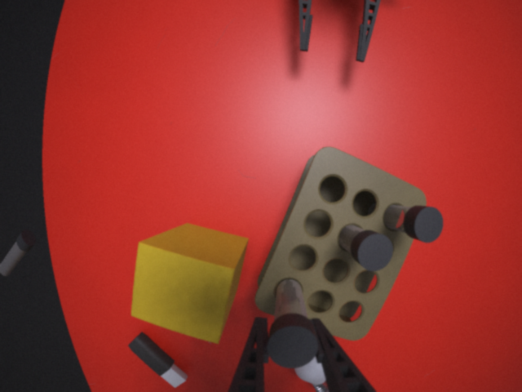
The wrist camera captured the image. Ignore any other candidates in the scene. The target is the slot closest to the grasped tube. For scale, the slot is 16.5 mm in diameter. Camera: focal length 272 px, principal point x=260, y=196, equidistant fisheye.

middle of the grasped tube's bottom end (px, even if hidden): x=289, y=290
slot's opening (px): x=288, y=291
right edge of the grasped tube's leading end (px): x=300, y=288
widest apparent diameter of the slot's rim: 26 px
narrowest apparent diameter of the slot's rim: 23 px
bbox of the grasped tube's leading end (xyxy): [278, 280, 300, 301]
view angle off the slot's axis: 22°
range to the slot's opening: 17.8 cm
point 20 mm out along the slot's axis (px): x=290, y=303
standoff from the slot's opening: 0.2 cm
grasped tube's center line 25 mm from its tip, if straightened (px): x=291, y=306
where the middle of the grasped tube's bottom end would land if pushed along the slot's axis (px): x=288, y=289
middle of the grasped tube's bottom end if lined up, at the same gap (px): x=288, y=292
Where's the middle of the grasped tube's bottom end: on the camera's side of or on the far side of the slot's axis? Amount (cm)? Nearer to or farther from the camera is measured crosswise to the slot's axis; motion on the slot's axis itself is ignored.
0.1 cm to the camera's side
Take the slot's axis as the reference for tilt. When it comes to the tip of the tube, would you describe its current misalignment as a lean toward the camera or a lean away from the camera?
Away
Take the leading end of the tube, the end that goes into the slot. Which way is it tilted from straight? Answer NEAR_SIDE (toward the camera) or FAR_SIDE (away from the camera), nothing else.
FAR_SIDE
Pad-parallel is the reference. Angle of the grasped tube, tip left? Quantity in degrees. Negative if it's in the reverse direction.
-5
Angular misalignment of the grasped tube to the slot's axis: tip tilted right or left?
right
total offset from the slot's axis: 0.1 cm
